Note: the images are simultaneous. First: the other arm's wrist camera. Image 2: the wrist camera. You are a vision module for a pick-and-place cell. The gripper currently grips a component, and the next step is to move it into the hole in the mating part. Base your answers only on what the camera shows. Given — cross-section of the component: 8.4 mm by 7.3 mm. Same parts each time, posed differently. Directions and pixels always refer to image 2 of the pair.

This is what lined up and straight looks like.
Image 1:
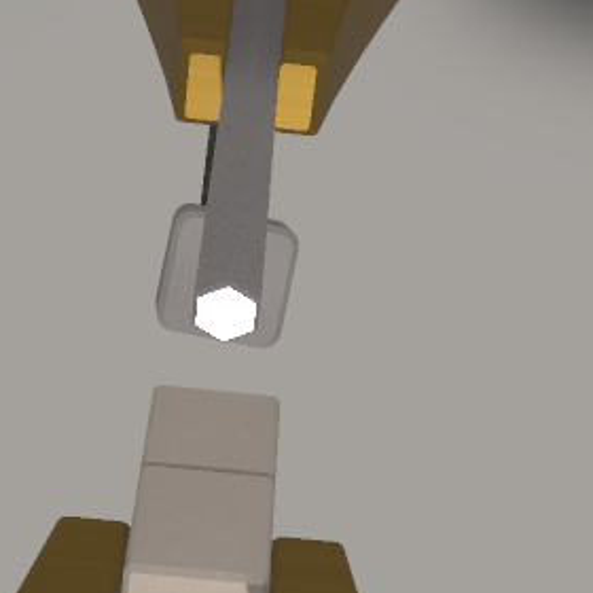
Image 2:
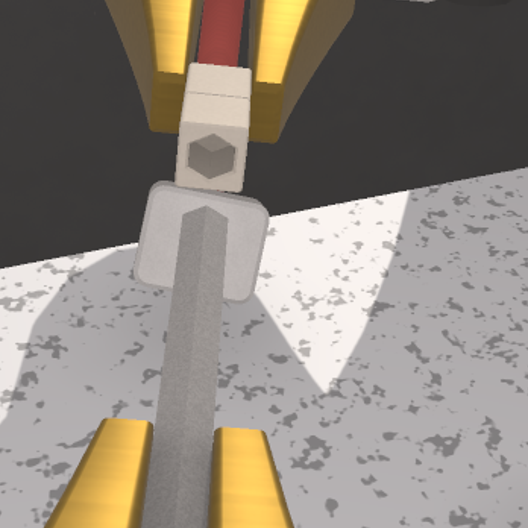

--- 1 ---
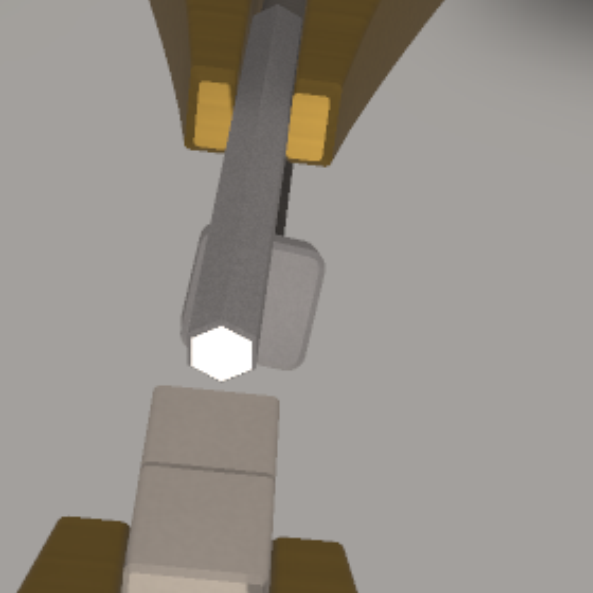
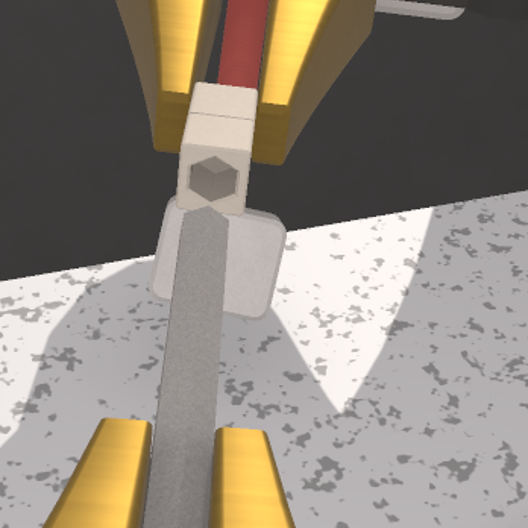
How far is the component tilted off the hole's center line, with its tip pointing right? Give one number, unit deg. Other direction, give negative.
-2
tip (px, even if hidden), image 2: (204, 225)

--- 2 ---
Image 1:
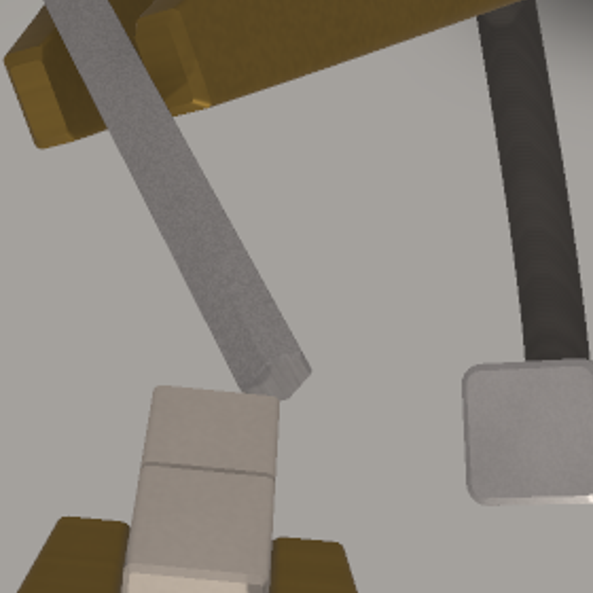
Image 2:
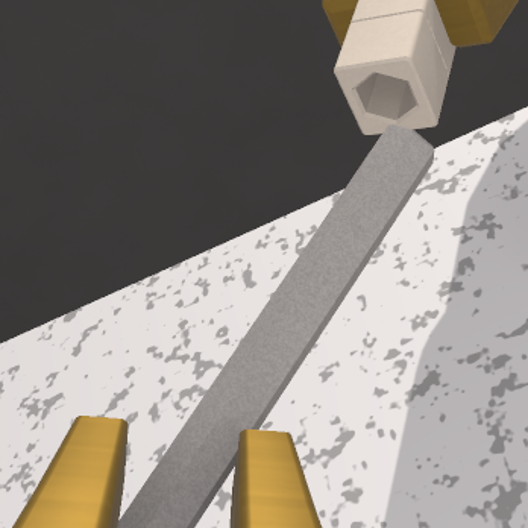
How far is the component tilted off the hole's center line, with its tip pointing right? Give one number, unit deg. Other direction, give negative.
17
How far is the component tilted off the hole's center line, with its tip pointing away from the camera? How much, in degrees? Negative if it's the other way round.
-23
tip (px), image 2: (412, 141)
